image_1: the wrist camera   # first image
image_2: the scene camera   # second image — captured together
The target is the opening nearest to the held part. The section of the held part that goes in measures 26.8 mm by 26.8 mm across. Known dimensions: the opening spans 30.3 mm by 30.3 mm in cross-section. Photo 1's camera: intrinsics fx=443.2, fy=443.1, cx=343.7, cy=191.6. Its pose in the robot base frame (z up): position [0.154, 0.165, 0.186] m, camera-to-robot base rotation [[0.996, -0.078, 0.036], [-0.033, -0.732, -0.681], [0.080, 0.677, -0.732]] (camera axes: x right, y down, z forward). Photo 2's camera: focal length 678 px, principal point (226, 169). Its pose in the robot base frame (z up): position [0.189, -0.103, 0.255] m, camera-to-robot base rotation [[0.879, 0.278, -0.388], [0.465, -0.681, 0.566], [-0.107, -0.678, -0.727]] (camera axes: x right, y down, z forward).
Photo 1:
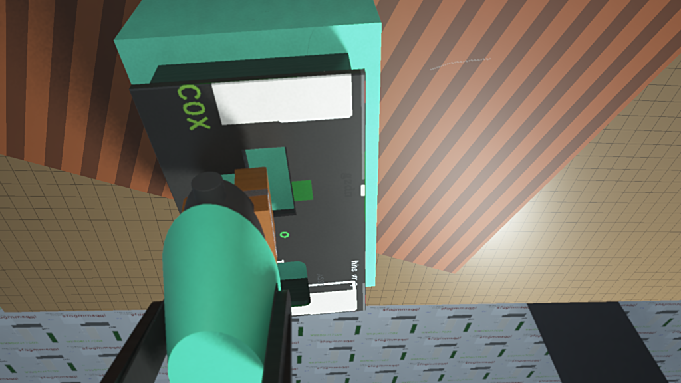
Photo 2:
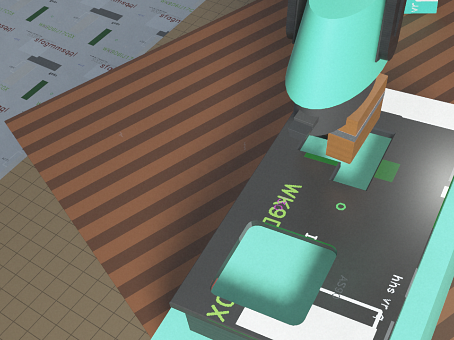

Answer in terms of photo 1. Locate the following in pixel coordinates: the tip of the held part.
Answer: (229, 201)

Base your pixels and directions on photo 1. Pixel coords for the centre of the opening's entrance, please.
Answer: (245, 186)

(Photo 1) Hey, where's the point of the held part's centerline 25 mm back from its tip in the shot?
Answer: (226, 259)

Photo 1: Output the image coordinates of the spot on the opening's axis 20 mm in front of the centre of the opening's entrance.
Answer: (240, 230)

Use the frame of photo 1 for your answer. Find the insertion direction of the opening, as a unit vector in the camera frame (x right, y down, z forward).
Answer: [-0.08, -0.68, 0.73]

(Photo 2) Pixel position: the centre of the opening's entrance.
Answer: (340, 149)

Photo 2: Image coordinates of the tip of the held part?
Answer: (330, 129)

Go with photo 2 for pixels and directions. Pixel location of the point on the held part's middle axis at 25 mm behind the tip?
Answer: (338, 76)

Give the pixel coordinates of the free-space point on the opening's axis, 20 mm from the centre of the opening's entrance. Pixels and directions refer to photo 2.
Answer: (341, 109)

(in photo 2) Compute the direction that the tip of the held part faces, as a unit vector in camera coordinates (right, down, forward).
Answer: [0.01, 0.68, 0.74]

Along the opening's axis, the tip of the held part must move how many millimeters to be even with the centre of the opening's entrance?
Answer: 8 mm

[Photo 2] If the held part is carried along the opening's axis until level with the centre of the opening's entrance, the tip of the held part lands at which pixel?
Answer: (330, 144)

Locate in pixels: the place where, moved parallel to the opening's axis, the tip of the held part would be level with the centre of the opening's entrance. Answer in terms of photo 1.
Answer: (231, 185)

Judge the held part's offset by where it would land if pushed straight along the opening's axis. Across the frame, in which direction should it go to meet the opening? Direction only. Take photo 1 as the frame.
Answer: right

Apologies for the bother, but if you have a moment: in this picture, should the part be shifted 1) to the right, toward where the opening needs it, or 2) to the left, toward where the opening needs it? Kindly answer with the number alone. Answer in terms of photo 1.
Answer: 1

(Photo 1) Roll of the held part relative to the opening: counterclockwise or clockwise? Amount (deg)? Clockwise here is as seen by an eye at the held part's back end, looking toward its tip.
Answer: 2° clockwise

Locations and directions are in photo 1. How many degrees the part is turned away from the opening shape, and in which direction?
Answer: 2° clockwise

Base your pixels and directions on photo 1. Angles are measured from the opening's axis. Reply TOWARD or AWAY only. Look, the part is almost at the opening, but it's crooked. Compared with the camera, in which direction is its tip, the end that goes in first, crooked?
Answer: AWAY

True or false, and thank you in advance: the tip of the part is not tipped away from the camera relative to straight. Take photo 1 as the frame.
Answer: False

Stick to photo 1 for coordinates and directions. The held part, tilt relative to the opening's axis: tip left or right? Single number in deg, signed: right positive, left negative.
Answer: -4

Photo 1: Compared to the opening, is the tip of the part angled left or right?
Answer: Left.

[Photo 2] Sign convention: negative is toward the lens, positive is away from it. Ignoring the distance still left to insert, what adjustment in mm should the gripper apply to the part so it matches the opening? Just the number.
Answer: -3

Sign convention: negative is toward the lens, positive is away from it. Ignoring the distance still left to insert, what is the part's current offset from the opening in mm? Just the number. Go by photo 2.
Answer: 3
